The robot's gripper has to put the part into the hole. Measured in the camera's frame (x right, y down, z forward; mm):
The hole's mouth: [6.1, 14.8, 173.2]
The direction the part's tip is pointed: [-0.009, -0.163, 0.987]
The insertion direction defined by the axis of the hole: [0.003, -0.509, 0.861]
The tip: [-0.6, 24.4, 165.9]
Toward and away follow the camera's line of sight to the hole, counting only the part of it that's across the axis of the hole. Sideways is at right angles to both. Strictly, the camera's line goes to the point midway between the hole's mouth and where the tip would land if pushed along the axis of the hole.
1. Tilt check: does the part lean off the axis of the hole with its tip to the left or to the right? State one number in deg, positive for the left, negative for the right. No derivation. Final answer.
1
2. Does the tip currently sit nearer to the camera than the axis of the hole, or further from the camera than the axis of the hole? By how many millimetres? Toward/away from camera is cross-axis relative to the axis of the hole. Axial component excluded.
Further, 4 mm
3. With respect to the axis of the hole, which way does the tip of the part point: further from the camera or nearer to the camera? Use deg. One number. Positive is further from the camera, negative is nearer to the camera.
21
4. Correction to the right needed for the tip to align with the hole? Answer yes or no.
Yes
